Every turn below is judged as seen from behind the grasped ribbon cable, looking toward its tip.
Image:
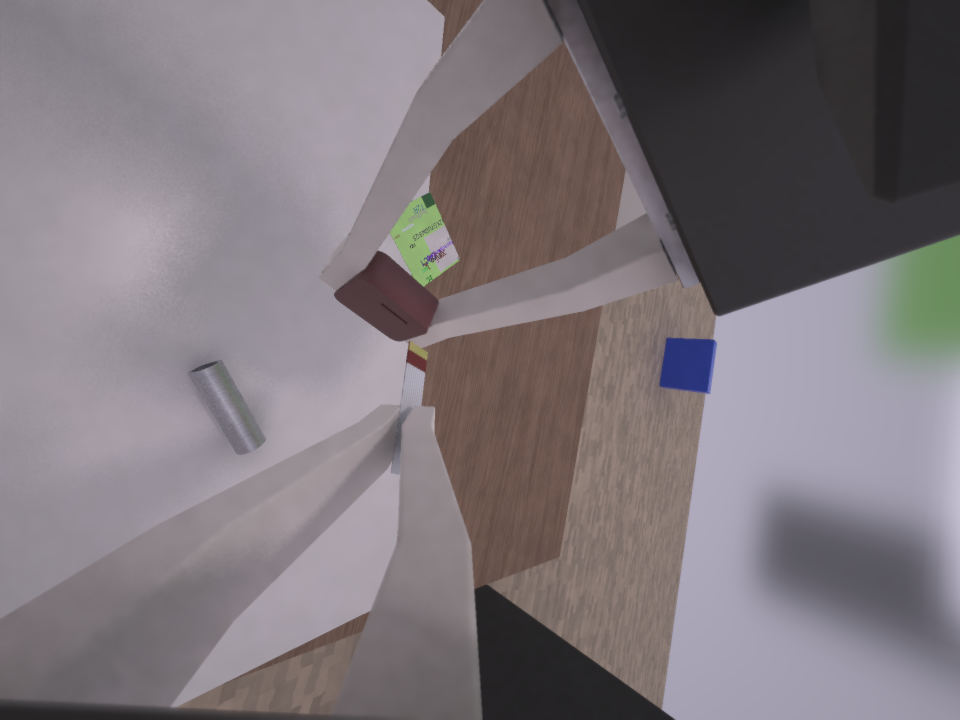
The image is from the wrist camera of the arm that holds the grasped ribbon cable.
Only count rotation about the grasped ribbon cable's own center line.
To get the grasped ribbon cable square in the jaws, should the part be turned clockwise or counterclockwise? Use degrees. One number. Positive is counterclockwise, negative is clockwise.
-28
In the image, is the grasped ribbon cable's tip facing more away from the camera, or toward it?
away
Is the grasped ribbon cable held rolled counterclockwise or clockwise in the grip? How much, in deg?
counterclockwise, 28°
